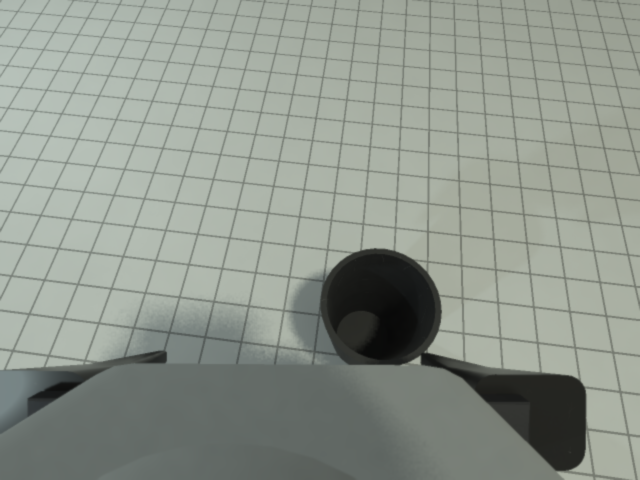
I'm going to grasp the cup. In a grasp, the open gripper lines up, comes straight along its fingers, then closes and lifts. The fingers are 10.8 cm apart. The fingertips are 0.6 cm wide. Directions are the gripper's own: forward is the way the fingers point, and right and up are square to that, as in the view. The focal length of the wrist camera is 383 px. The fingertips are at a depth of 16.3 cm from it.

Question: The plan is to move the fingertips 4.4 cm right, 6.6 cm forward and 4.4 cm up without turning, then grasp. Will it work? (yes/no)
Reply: no

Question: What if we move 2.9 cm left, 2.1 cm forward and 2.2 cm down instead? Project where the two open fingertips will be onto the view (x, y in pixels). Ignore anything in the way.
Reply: (123, 389) and (347, 390)

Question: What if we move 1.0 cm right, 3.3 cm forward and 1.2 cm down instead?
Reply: (211, 359) and (422, 361)

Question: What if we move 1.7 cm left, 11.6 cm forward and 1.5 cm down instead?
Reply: (206, 327) and (354, 328)

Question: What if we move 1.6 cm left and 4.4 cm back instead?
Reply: (60, 400) and (407, 403)

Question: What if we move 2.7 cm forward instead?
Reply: (188, 339) and (406, 341)

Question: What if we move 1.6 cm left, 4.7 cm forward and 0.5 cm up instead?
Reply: (172, 320) and (369, 322)

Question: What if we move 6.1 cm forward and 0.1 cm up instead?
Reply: (208, 322) and (392, 324)

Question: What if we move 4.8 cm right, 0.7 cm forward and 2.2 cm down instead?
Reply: (281, 402) and (523, 404)
